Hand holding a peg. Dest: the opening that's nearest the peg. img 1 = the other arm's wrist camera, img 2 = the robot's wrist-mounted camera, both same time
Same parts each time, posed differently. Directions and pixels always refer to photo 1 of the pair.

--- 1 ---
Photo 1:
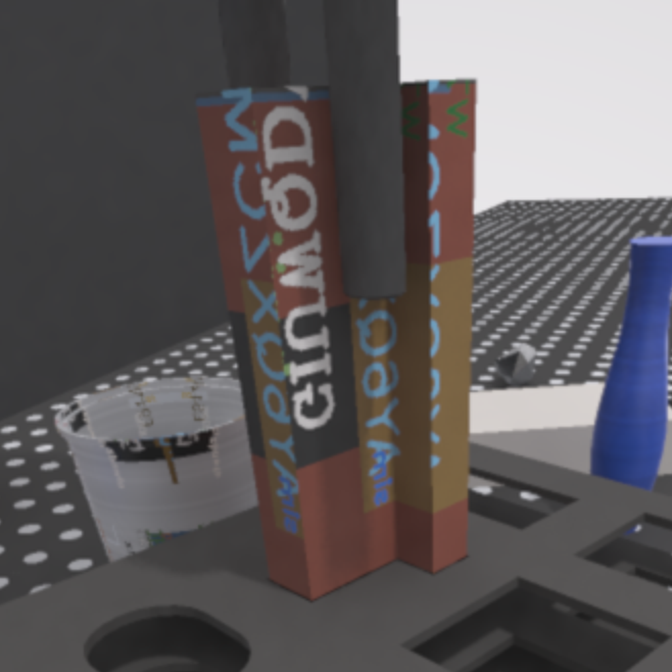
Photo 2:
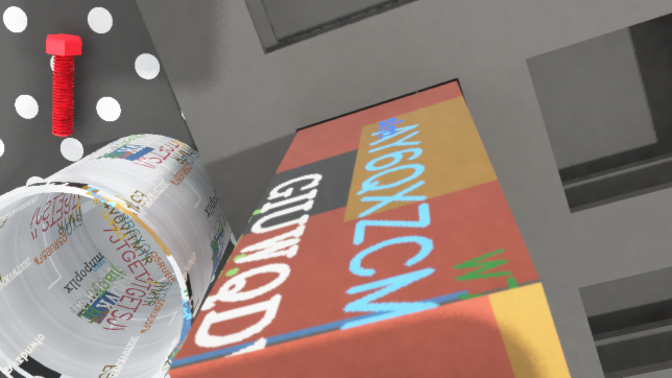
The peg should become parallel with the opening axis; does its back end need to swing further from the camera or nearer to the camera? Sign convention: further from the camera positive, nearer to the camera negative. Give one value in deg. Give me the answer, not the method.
0
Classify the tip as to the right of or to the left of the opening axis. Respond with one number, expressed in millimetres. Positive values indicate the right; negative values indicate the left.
0.0
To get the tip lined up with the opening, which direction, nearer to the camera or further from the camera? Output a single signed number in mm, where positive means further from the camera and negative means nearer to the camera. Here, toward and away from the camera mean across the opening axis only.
0.0
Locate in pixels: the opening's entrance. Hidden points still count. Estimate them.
[352, 560]

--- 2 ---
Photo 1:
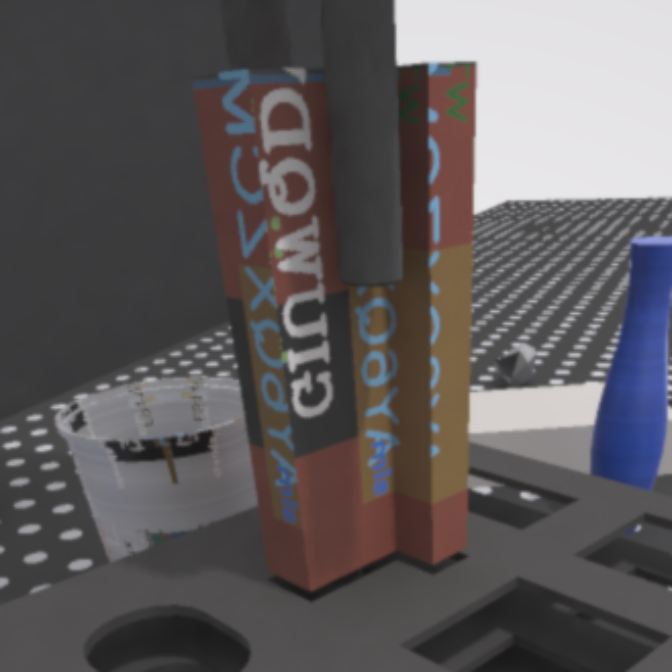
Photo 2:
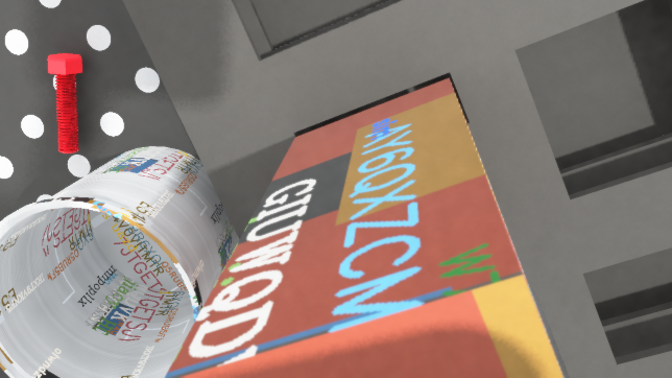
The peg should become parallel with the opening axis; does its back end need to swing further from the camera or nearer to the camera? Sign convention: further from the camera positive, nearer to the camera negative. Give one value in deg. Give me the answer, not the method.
0
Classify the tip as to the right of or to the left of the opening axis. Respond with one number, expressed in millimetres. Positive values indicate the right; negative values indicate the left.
-0.1
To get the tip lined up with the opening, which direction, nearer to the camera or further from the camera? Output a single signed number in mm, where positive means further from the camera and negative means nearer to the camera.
0.1
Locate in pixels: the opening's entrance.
[352, 560]

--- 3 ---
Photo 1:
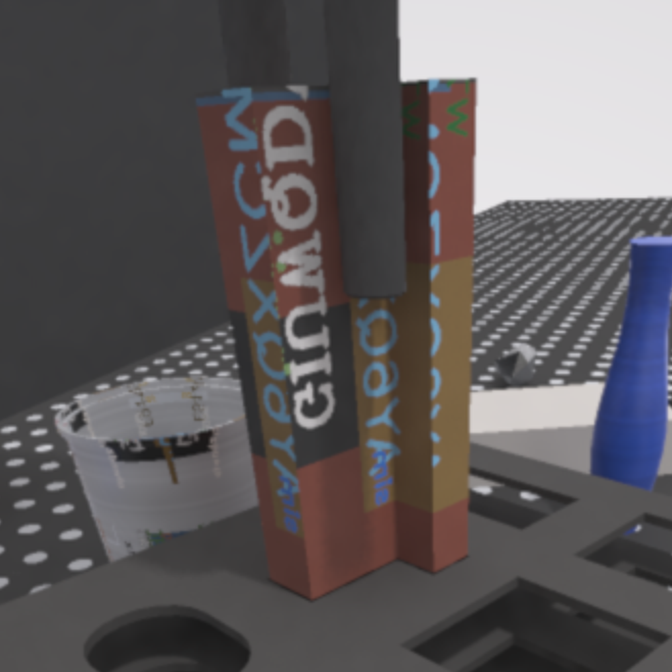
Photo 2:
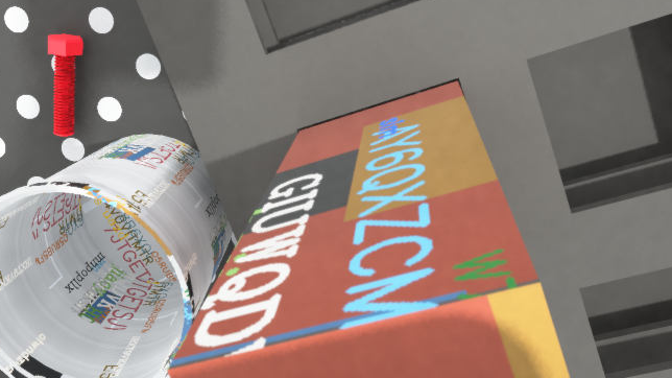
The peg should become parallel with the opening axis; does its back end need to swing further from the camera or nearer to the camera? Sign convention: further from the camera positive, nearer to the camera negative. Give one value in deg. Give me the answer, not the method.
0
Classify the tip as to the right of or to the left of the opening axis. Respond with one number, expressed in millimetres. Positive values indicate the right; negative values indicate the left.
0.1
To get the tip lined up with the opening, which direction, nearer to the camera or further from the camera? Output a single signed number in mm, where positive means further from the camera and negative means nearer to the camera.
0.0
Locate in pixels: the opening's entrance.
[352, 560]

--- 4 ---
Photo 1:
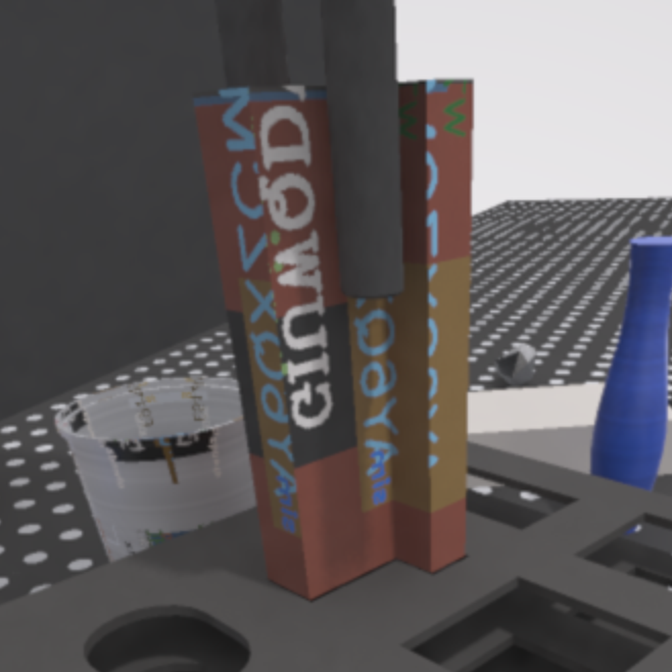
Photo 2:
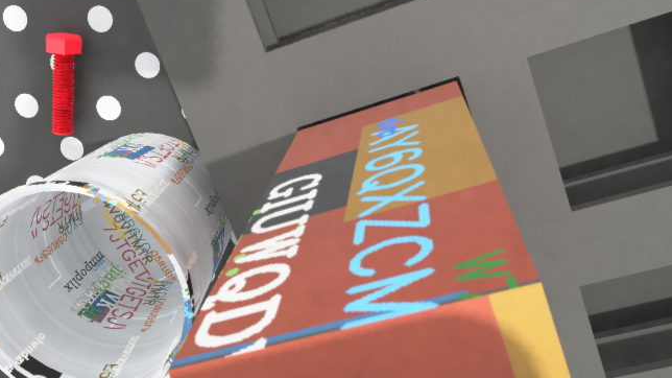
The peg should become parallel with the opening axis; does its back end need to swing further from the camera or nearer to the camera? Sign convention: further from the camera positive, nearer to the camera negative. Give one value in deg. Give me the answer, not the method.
0
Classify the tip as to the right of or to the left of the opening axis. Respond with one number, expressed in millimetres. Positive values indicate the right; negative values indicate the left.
-0.4
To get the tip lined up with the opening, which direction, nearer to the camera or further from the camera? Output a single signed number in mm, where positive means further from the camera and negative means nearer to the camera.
-0.1
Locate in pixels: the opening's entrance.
[352, 560]

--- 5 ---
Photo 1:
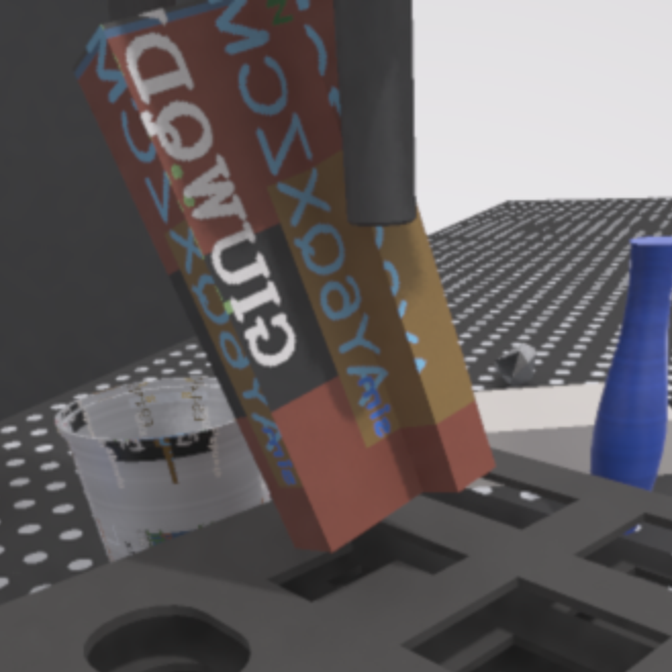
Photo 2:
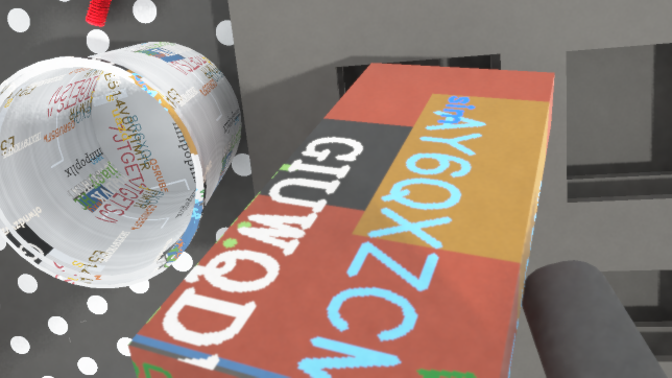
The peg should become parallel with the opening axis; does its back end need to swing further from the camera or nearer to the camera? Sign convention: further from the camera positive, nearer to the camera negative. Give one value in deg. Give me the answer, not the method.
-6
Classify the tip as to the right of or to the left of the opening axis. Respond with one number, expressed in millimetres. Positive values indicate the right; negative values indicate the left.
6.6
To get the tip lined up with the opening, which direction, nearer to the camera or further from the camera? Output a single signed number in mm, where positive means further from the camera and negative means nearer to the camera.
4.5
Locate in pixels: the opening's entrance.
[352, 560]
